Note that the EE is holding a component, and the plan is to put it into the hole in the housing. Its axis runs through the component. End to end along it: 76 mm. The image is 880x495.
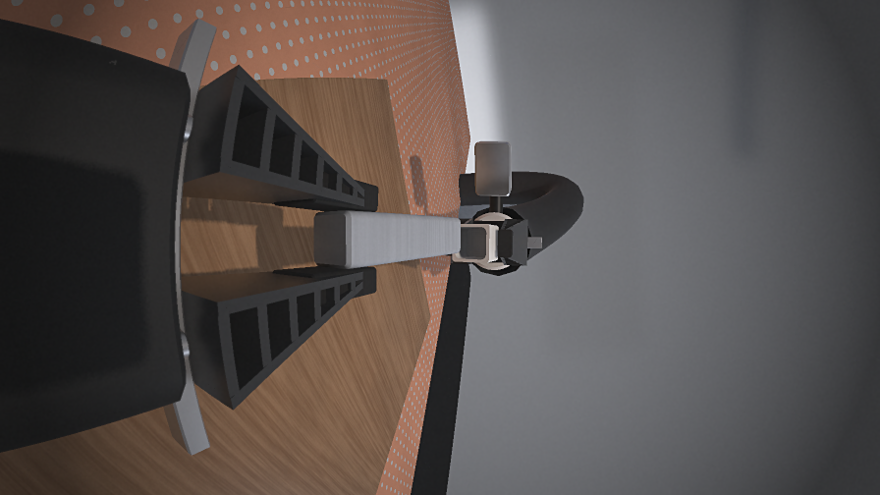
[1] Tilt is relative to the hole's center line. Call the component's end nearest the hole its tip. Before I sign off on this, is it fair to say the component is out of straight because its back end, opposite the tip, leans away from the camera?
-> Yes
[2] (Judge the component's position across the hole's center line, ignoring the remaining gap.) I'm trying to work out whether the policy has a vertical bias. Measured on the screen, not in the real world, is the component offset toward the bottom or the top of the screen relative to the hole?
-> Top
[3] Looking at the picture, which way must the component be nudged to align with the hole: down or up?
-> Down
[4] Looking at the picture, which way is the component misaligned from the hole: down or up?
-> Up
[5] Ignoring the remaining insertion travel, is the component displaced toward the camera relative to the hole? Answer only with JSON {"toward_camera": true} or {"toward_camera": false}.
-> {"toward_camera": false}
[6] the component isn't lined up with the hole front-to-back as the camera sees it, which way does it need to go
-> forward, toward the camera
